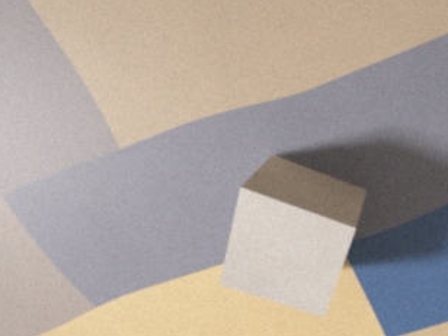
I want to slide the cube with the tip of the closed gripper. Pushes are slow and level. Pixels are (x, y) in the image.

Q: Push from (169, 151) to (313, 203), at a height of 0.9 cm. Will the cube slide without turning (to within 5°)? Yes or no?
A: No
